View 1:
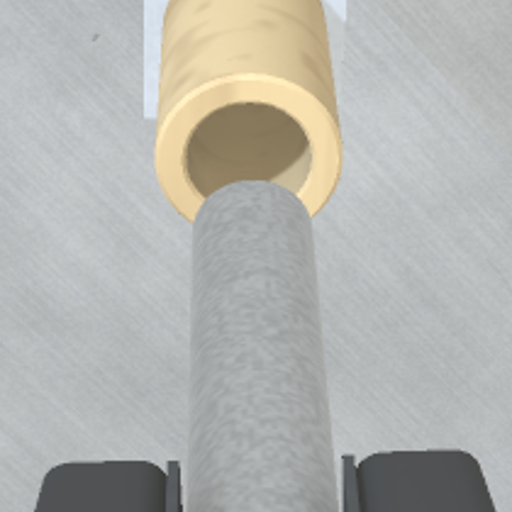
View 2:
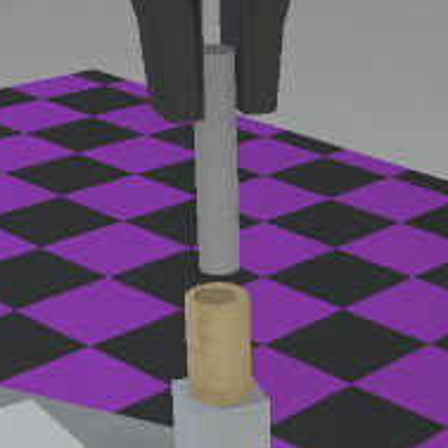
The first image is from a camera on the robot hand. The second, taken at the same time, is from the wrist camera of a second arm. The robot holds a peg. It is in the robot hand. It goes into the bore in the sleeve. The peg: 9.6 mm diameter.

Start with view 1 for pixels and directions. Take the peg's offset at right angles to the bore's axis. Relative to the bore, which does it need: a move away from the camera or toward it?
toward
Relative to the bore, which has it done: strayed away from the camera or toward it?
away
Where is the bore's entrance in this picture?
(248, 161)
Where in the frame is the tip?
(252, 232)
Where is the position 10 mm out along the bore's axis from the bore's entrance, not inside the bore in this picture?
(251, 221)
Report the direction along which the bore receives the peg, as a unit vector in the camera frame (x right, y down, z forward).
[-0.01, -0.46, 0.89]
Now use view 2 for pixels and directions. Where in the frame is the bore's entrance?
(217, 294)
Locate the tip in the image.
(219, 266)
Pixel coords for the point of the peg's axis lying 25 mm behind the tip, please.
(216, 167)
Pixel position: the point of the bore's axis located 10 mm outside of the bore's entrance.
(215, 257)
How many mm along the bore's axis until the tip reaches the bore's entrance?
8.3 mm
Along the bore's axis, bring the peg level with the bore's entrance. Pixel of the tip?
(220, 298)
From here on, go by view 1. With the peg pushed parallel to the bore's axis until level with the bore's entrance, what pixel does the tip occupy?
(250, 182)
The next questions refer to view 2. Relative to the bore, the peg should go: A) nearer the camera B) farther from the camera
B
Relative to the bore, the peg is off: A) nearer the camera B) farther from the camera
A
